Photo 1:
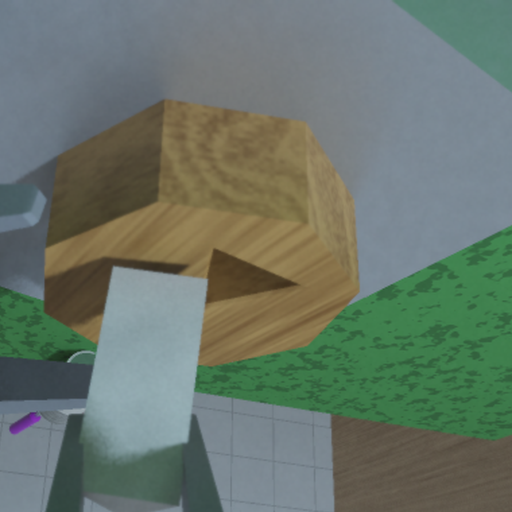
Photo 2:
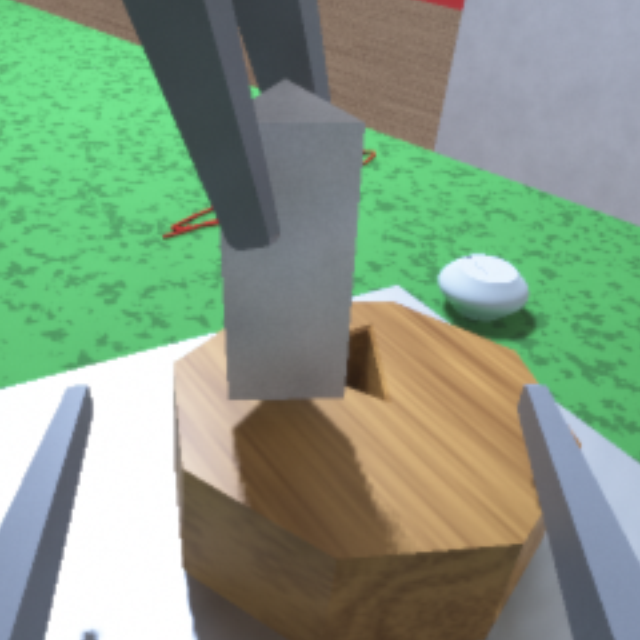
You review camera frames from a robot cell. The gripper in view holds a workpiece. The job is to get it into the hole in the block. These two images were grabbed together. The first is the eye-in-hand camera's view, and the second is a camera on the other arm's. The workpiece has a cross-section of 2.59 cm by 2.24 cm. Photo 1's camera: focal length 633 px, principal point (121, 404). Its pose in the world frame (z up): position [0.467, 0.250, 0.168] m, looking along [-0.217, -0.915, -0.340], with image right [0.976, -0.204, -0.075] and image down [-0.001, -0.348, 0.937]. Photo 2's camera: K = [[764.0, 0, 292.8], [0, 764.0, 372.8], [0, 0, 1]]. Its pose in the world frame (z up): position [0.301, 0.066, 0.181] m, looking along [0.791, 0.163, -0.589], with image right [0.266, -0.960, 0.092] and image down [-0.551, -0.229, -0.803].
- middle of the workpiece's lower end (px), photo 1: (158, 288)
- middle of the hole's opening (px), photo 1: (237, 283)
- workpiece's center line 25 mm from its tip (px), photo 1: (146, 367)
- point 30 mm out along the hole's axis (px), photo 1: (236, 378)
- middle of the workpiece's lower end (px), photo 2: (285, 377)
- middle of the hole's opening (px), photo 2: (342, 359)
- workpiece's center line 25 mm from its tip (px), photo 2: (286, 286)
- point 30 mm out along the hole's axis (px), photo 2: (358, 253)
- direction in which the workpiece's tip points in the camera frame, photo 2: [-0.02, 0.77, 0.63]
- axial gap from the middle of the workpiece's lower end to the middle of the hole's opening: 6 mm
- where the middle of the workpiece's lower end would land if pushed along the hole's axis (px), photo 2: (282, 398)
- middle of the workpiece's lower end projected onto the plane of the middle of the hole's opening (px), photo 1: (159, 269)

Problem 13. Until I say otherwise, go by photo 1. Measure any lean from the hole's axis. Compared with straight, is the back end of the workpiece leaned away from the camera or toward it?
Toward the camera

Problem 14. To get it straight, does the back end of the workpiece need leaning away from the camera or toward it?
Away from the camera

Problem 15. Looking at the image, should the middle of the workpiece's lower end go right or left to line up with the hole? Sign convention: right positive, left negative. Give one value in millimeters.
22

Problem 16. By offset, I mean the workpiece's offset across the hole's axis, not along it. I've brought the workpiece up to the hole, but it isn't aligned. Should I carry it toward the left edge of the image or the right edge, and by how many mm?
The right edge, 22 mm

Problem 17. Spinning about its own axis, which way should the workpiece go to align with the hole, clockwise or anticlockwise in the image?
It should go clockwise.

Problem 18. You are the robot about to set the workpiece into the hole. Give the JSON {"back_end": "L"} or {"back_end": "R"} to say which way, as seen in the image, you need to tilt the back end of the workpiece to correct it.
{"back_end": "R"}

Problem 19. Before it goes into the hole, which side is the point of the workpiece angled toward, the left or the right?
It's angled toward the right.

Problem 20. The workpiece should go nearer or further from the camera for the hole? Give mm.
Further, 7 mm.

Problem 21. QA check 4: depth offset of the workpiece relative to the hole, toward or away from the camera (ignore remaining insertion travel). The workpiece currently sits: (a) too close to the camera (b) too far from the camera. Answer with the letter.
a
